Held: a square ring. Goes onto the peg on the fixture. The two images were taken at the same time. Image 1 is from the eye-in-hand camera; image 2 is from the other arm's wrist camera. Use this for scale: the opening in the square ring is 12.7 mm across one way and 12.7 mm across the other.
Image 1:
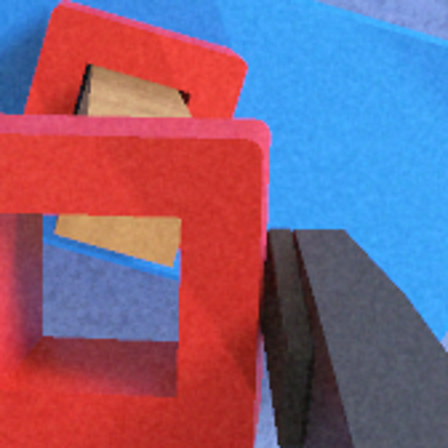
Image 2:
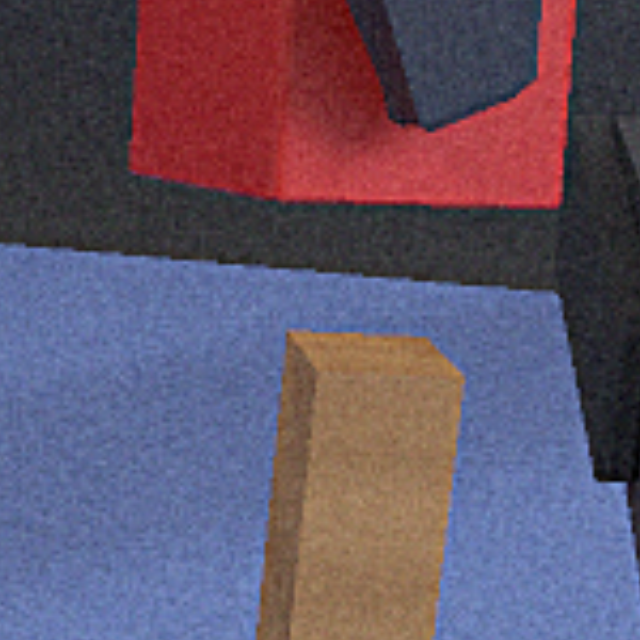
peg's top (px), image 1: (130, 192)
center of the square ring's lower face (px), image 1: (119, 262)
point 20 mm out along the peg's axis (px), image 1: (135, 235)
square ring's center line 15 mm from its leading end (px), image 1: (93, 298)
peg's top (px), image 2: (373, 353)
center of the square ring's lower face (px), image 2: (338, 191)
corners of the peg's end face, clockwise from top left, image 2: (286, 330), (426, 336), (464, 377), (317, 371)
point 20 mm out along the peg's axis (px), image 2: (402, 88)
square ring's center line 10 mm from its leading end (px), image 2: (347, 53)
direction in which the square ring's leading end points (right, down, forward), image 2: [-0.06, 0.99, 0.10]
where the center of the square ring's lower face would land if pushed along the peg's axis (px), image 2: (321, 351)
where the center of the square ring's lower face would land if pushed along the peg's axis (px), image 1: (118, 234)
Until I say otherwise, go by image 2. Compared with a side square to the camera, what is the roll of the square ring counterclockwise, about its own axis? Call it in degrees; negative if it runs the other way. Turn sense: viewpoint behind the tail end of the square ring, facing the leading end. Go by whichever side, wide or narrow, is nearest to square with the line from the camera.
29
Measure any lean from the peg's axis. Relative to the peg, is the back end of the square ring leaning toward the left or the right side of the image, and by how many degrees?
Toward the left side, 2 degrees
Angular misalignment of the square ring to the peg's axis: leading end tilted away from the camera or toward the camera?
toward
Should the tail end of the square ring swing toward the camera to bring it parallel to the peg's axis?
yes
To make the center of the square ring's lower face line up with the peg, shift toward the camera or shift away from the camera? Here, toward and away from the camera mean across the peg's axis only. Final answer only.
away
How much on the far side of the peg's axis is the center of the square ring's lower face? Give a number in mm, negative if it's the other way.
-1.0
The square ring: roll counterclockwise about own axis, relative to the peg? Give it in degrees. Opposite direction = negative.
16
